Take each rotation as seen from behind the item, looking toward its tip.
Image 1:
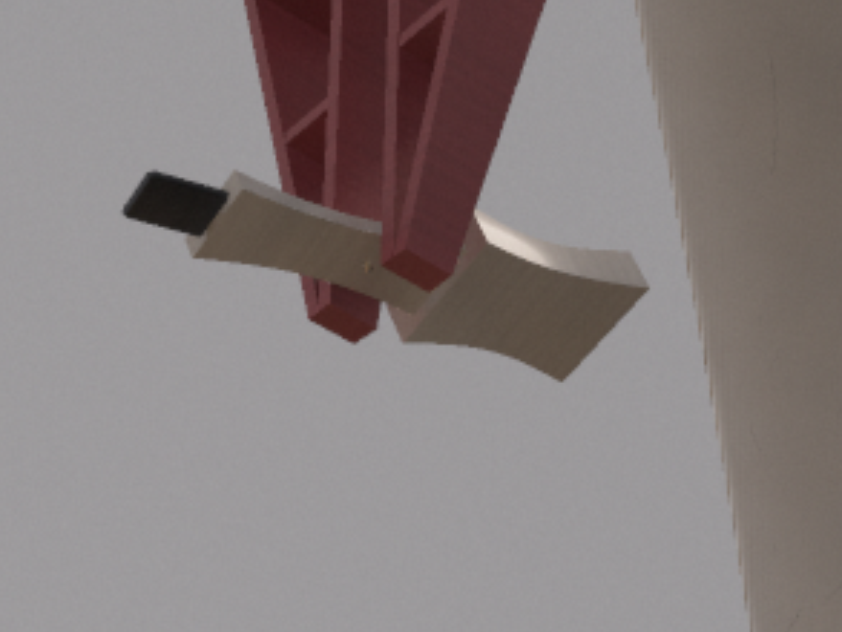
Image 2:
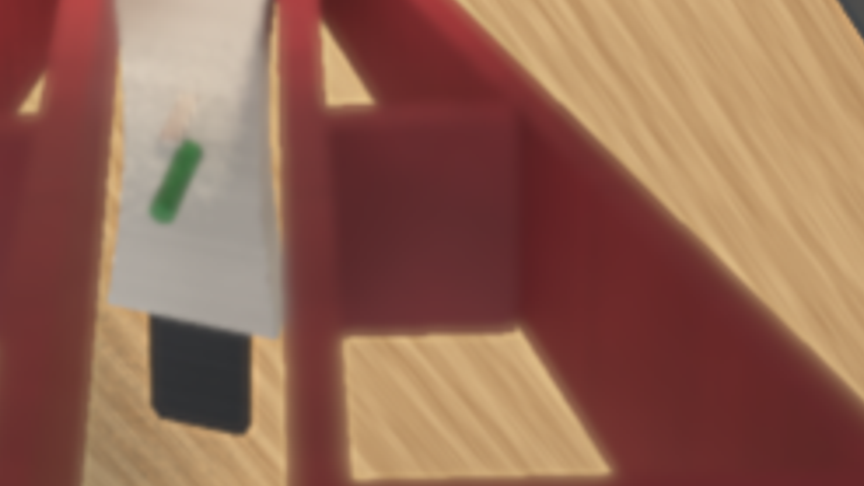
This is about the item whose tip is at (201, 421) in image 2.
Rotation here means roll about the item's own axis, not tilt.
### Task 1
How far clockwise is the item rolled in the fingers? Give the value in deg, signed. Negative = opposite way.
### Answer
17

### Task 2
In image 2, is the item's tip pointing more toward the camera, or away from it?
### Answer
Away

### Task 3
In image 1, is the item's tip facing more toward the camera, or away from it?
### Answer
Toward
